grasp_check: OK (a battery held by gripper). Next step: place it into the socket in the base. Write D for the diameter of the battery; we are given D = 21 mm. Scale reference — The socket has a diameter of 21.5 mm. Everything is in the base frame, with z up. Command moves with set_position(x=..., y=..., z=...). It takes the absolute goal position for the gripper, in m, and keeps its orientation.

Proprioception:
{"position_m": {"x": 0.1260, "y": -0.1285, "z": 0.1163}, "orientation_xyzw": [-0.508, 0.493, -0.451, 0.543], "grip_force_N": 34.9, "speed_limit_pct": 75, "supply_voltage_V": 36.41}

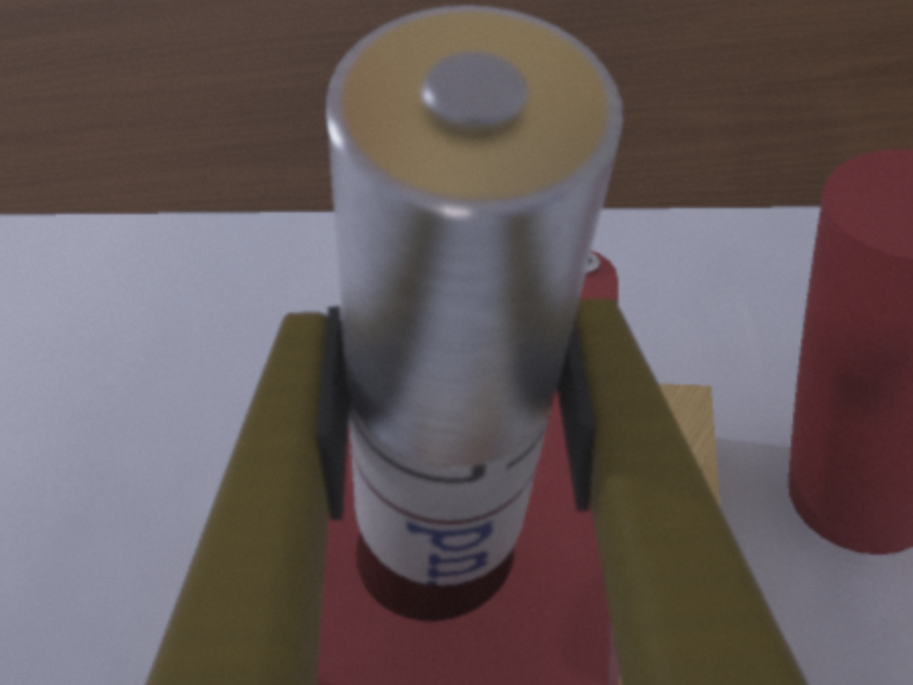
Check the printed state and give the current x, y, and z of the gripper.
{"x": 0.1260, "y": -0.1285, "z": 0.1163}
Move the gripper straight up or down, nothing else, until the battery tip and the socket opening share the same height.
set_position(x=0.1260, y=-0.1285, z=0.1045)
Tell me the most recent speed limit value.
75%
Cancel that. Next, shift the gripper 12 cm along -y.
set_position(x=0.1260, y=-0.2485, z=0.1163)
